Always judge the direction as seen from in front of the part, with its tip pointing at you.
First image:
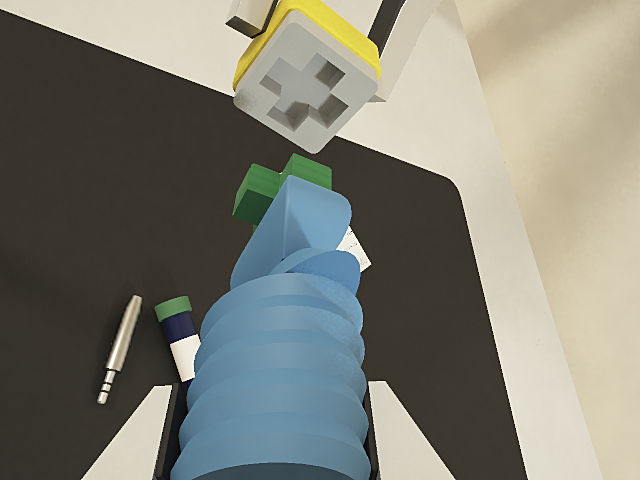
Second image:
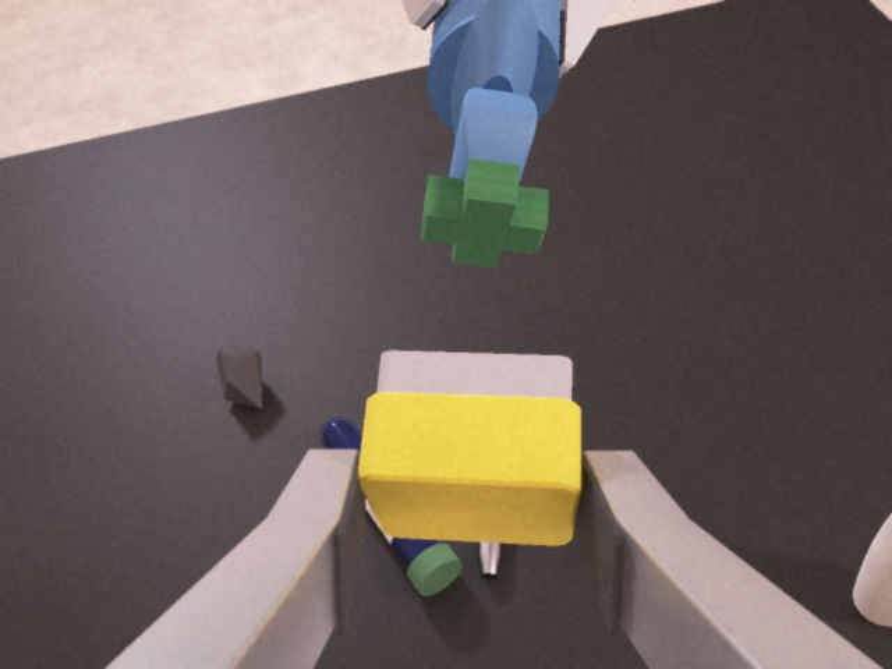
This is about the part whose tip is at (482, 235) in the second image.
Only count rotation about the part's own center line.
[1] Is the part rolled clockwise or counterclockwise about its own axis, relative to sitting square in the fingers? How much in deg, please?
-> counterclockwise, 26°
